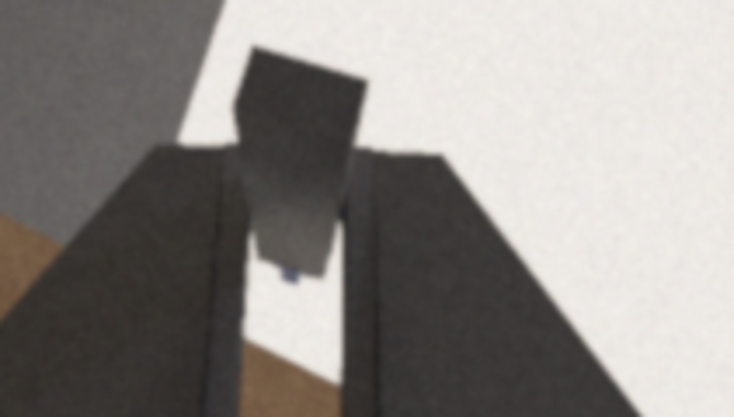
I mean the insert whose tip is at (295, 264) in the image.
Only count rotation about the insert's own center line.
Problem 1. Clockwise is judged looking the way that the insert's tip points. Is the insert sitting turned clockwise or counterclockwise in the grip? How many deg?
Clockwise, 15 degrees
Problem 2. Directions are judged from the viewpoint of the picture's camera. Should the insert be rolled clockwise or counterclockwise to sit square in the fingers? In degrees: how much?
Counterclockwise, 15 degrees
